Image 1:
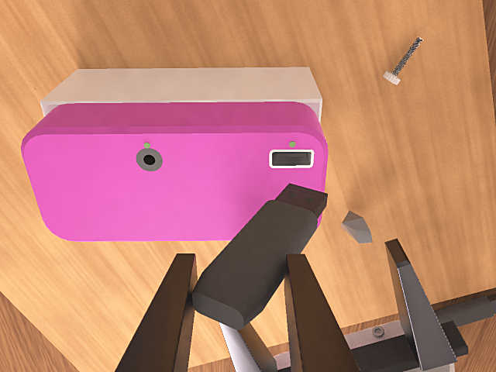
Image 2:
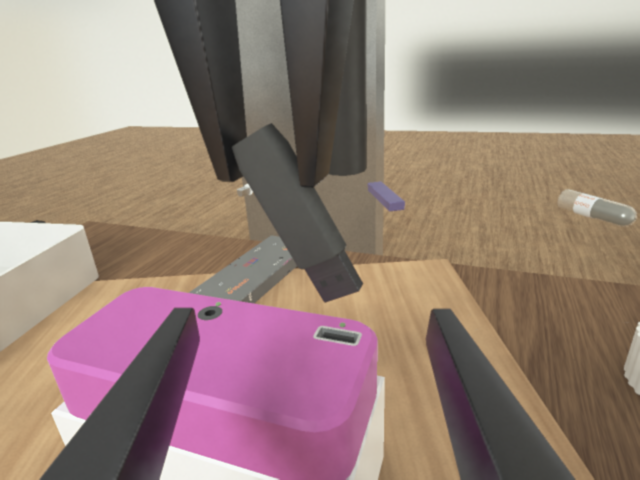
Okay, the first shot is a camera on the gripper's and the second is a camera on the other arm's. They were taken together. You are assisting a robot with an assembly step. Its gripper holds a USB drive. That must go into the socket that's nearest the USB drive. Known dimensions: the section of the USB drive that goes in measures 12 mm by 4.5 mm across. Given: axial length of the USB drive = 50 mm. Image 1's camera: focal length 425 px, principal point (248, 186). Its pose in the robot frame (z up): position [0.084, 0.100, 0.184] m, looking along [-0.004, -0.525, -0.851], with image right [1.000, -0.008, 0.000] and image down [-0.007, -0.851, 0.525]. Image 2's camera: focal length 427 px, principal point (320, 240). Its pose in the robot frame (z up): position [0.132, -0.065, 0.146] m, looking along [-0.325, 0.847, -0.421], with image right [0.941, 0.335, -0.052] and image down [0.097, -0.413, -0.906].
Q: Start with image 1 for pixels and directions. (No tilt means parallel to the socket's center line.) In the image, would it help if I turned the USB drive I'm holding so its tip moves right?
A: No

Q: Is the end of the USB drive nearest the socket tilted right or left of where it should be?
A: right

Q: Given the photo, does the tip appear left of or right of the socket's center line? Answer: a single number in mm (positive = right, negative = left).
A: 2.7

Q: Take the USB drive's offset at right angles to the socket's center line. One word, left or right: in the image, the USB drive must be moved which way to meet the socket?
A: left

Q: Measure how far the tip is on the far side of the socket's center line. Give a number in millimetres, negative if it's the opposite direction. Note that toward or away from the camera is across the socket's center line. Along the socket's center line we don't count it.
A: 3.2

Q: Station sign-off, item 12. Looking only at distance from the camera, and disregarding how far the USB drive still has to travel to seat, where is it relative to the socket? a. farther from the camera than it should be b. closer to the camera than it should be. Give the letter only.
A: a

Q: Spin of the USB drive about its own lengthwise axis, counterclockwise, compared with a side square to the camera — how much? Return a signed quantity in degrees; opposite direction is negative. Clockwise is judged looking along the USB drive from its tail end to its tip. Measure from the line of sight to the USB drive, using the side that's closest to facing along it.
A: 27

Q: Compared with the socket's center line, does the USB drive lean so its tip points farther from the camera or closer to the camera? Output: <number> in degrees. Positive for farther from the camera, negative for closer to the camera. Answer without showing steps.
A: 8

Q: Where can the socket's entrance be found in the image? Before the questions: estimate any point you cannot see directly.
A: (291, 158)

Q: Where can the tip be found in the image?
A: (307, 194)

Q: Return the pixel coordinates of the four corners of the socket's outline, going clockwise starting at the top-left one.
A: (272, 152), (311, 151), (310, 165), (271, 165)

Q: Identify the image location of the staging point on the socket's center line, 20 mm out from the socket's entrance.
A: (297, 192)

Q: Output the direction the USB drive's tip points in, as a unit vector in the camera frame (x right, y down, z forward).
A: [0.48, -0.46, 0.75]

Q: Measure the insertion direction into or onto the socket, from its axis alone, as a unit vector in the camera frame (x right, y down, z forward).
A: [0.00, -0.53, 0.85]

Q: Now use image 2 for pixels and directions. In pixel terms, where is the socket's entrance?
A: (337, 335)

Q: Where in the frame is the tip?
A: (343, 293)

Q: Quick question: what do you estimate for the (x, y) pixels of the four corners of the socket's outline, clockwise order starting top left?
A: (321, 327), (359, 334), (355, 344), (315, 337)

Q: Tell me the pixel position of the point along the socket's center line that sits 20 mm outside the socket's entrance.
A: (335, 279)

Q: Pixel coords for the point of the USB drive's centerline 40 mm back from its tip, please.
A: (271, 168)

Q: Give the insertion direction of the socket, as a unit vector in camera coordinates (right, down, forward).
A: [0.05, 0.91, 0.42]

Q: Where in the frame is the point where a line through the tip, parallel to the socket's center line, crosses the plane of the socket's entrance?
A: (345, 342)

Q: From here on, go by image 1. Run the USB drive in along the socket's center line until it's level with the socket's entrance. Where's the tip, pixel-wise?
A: (301, 165)

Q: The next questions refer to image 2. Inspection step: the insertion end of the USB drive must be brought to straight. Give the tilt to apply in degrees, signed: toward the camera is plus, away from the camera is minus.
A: -10°

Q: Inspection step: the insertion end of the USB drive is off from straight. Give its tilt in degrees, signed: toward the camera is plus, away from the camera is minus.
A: 10°

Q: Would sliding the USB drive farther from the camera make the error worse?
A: No

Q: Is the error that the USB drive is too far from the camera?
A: No
